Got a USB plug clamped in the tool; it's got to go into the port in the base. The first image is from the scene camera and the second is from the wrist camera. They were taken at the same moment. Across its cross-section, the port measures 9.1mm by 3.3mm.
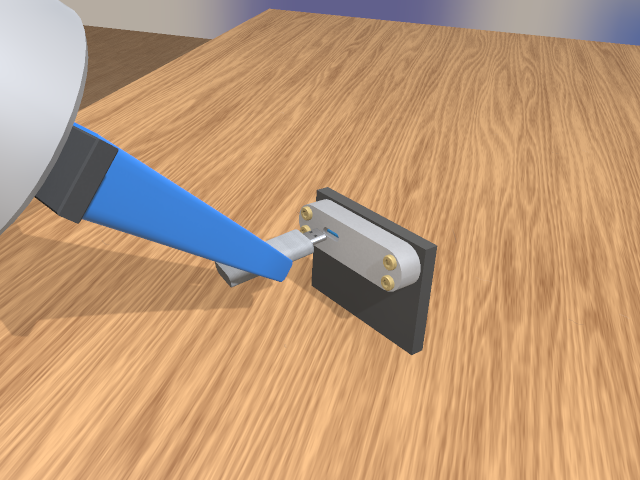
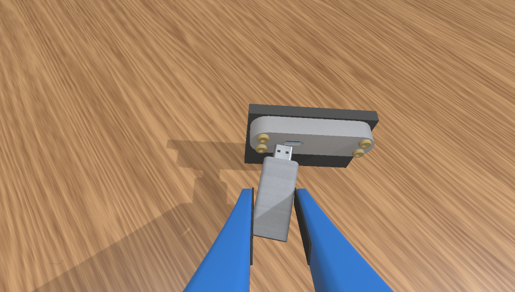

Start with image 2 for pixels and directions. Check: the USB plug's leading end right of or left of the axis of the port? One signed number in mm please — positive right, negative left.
-4.2
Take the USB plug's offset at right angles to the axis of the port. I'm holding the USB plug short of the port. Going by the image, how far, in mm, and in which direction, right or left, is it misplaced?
4.2 mm, left
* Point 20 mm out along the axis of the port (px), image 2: (296, 183)
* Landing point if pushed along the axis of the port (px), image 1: (323, 233)
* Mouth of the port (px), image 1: (330, 234)
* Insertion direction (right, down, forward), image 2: [0.00, -0.83, 0.56]
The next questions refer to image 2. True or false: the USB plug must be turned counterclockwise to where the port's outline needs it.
False
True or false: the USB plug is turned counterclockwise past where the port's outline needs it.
True
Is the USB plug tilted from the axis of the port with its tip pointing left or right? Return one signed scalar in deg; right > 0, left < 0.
+12.8
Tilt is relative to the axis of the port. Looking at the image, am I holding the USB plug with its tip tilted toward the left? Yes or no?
No
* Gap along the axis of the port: 1.0 mm
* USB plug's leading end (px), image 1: (321, 233)
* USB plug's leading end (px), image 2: (284, 146)
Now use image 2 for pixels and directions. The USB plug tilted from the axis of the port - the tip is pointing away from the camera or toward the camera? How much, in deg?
10.3° toward
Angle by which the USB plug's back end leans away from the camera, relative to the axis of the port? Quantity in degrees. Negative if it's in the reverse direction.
+10.3
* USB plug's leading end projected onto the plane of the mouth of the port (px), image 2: (283, 144)
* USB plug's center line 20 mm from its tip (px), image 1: (273, 253)
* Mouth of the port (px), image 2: (293, 143)
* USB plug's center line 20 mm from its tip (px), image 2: (276, 189)
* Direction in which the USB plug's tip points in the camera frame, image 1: [0.87, -0.36, 0.33]
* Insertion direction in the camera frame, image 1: [0.78, -0.25, 0.57]
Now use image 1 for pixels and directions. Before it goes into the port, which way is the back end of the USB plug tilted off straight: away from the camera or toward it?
The back end is tilted 15.7° away from the camera.
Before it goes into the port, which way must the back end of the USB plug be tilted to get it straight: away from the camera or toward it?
The back end must be tilted 15.7° toward the camera.
